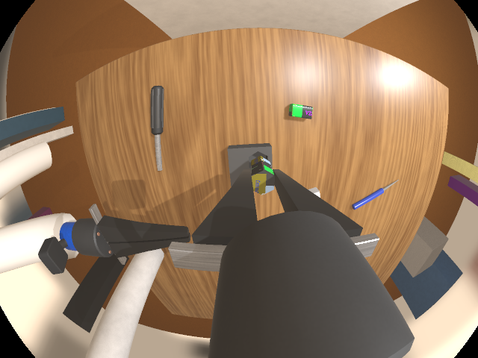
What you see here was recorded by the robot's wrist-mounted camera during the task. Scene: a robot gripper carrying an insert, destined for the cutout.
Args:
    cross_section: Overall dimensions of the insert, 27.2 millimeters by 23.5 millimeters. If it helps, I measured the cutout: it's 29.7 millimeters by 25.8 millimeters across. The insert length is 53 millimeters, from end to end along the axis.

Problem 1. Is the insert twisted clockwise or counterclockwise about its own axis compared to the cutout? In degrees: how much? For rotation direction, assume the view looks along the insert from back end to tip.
clockwise, 4°

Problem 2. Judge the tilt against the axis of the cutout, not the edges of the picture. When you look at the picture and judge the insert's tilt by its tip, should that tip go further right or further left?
The tip should go further left.

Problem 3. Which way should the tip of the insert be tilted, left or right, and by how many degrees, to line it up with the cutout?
Left, 2 degrees

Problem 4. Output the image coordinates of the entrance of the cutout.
[258, 161]

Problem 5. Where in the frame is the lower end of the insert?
[260, 165]

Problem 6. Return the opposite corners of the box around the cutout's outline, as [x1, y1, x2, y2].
[248, 151, 268, 171]

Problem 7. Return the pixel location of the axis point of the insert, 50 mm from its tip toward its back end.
[262, 181]

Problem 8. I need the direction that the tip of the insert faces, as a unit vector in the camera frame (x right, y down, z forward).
[0.03, -0.39, 0.92]

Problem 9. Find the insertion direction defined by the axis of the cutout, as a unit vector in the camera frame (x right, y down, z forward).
[-0.01, -0.39, 0.92]

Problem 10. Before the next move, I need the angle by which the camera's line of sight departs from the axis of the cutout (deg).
18°

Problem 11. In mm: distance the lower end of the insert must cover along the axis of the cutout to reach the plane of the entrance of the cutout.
Hard to tell at this size: about 0 to 22 mm. A closer look would settle it.

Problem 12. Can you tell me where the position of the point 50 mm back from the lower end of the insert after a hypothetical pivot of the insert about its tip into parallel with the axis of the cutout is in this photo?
[264, 181]
